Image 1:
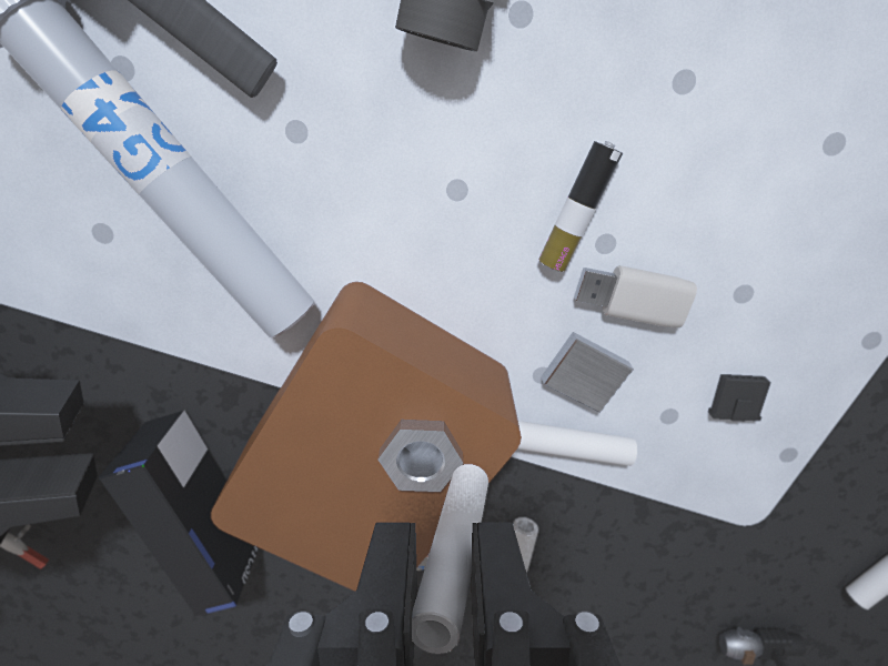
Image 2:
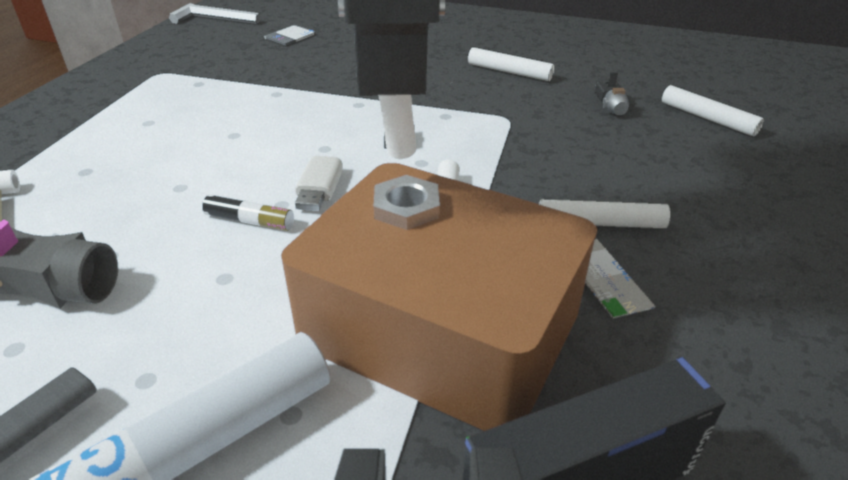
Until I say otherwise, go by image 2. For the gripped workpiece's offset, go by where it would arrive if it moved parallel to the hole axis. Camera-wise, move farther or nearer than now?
Nearer
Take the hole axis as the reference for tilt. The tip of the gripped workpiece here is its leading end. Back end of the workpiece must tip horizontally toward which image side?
Right
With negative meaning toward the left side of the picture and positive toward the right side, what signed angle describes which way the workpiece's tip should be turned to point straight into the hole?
-5°
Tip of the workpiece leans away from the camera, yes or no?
Yes
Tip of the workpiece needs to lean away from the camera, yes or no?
No
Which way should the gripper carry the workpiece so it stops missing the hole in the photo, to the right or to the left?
It should carry it to the right.
